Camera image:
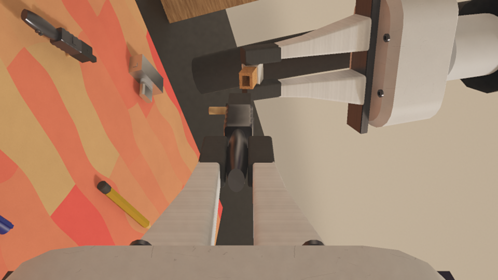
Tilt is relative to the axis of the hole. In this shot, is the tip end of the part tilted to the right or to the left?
It's tilted to the left.

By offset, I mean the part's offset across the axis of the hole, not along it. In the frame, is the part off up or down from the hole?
down
